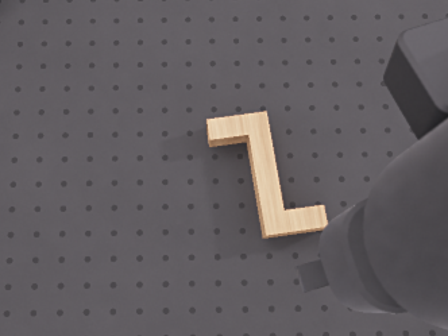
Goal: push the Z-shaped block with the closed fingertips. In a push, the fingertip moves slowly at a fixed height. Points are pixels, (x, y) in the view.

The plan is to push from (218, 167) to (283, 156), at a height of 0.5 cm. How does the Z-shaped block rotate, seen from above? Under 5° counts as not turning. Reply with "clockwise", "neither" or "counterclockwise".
clockwise
